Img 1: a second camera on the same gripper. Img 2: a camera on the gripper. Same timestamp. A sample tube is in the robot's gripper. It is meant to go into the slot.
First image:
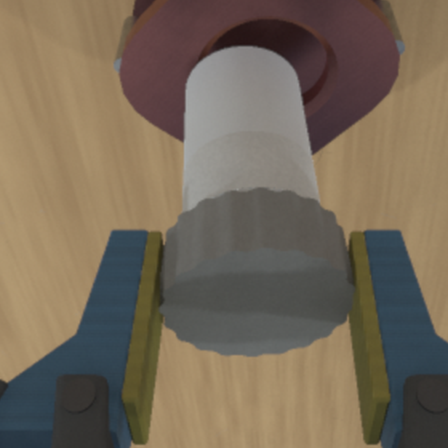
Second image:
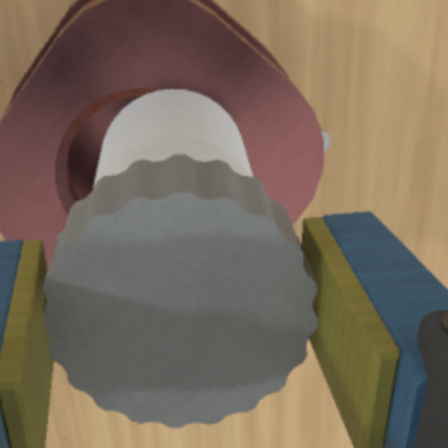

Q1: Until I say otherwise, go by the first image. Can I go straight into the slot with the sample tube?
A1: Not yet. Swing the sample tube's back end 2° left, pivoting on its tip. Move the sample tube 5.8 mm right and 3.0 mm closer to the camera. Then push it straight in.
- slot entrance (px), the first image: (267, 75)
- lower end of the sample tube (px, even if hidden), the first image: (242, 88)
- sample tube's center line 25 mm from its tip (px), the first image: (248, 168)
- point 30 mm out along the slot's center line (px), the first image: (272, 172)
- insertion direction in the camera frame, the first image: [-0.02, -0.61, 0.79]
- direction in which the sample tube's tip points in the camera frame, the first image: [-0.06, -0.62, 0.78]
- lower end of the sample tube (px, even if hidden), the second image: (172, 160)
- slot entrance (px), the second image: (142, 177)
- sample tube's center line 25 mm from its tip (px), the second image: (174, 215)
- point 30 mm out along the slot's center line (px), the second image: (146, 251)
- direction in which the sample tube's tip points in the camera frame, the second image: [0.03, -0.54, 0.84]
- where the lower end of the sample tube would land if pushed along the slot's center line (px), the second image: (172, 159)
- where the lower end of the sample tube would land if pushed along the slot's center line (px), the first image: (242, 86)
